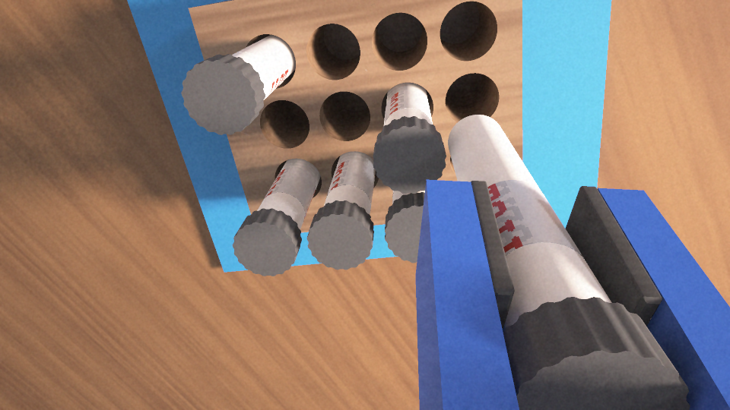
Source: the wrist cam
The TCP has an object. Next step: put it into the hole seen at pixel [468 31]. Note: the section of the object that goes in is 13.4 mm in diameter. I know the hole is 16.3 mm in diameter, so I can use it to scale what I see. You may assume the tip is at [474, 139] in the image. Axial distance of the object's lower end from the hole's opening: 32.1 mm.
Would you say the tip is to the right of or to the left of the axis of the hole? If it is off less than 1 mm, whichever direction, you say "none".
none
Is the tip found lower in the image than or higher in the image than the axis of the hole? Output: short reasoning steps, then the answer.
Tip at [474, 139], hole at [468, 31]
Gap along the axis ≈ 32.1 mm
Pushed straight in, it lands at [460, 105]
Its miss has a component of 73.6 px toward the bottom of the picture
Scale that way ≈ 3.44 px/mm
Offset = 73.6 / 3.44 = 21.4 mm
So: Lower
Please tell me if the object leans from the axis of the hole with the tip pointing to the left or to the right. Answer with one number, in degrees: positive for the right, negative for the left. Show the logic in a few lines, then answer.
Tip at [474, 139]
50 mm back along its center line: [523, 250]
If it were straight, that would be at [521, 249]
The difference has a component of 2.6 px to the right
At about 6.73 px/mm, that's 2.6 / 6.73 = 0.4 mm
Its tail end leans asin(0.4 / 50) = 0° that way
So: 0
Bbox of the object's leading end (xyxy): [450, 116, 499, 162]
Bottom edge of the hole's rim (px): [465, 61]
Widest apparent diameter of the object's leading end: 50 px
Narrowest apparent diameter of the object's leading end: 45 px
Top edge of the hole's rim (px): [471, 1]
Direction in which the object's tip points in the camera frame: [0.06, -0.46, 0.88]
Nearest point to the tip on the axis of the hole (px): [486, 49]
